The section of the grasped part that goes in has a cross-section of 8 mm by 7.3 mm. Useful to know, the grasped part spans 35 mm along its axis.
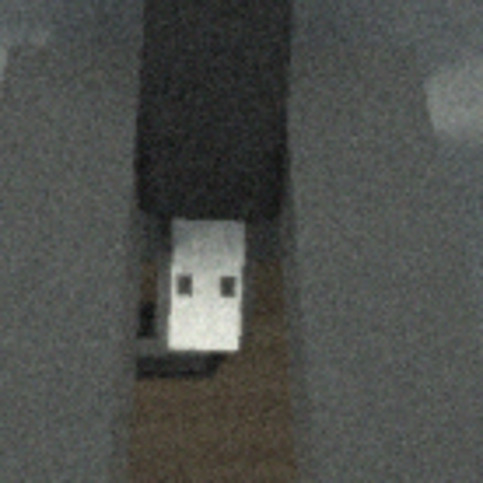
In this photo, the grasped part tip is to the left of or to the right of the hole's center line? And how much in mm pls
2.8 mm right
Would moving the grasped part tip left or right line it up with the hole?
left
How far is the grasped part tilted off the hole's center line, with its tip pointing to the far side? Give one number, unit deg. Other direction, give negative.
-19.6
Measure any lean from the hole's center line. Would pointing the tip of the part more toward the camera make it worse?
Yes
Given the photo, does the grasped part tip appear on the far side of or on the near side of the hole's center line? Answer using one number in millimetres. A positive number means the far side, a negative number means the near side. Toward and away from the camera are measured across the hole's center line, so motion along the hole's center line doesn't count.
-3.5
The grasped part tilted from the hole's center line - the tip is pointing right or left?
left
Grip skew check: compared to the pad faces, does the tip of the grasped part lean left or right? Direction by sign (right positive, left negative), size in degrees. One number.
-2.3
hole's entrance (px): (170, 339)
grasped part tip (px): (203, 334)
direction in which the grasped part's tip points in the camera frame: [-0.04, 0.96, 0.26]
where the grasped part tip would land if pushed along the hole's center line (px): (203, 367)
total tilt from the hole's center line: 19.8°
